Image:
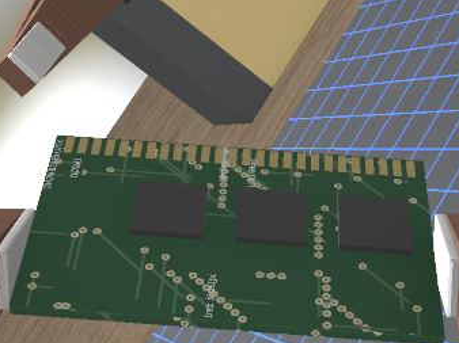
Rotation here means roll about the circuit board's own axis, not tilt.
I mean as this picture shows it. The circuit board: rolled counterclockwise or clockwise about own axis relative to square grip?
clockwise
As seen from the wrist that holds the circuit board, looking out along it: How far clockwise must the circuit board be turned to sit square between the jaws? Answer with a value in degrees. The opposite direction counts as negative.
-5
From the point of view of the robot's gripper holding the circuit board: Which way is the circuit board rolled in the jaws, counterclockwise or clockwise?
clockwise
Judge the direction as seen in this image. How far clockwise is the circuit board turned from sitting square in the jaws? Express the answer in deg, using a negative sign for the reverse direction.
5
